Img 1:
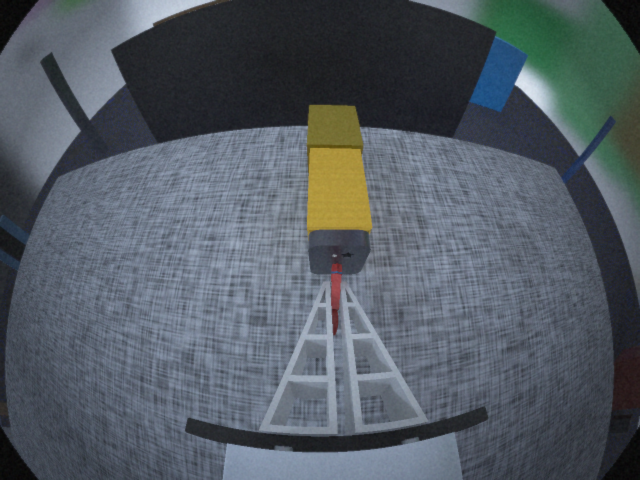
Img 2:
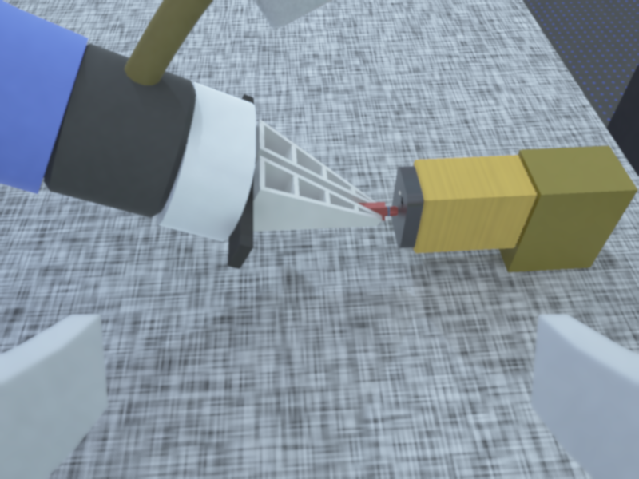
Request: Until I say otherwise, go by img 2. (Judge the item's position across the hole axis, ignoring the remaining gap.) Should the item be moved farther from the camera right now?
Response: No
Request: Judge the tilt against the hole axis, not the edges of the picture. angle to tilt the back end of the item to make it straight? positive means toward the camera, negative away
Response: +6°
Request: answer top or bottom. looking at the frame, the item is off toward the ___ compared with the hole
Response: bottom
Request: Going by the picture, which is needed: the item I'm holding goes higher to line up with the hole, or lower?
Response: higher
